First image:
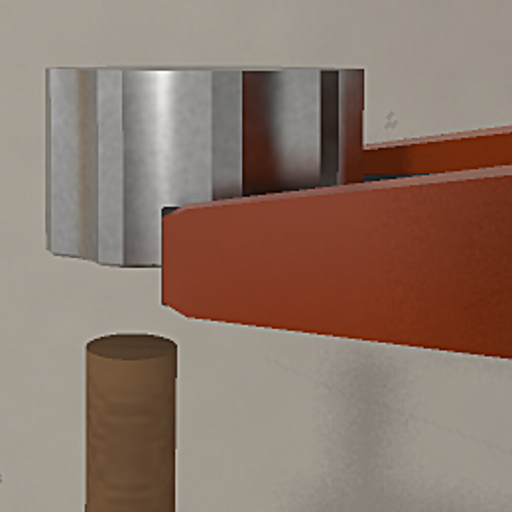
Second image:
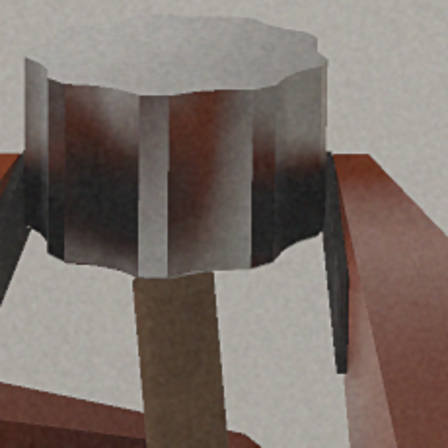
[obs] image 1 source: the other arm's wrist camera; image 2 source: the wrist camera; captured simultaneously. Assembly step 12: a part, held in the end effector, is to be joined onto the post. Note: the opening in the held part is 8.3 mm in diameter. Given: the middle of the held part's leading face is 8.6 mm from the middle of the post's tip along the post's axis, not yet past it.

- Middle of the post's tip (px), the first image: [131, 346]
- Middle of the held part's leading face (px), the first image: [204, 247]
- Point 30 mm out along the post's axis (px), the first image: [134, 6]
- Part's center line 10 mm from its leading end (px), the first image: [204, 134]
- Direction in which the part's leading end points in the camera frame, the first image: [0.00, 1.00, 0.05]
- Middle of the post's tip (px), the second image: [173, 278]
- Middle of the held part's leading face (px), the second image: [176, 217]
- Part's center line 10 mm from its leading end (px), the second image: [177, 112]
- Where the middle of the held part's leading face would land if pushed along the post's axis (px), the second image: [184, 306]
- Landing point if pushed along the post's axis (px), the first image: [203, 341]

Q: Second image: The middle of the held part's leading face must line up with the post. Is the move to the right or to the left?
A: Left

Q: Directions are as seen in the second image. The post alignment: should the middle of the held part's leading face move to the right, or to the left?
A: Left

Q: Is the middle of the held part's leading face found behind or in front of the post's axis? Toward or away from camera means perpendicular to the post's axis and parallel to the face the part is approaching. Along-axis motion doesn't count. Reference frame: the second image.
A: In front

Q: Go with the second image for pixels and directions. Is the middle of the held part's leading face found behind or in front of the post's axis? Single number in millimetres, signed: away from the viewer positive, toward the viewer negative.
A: -6.5
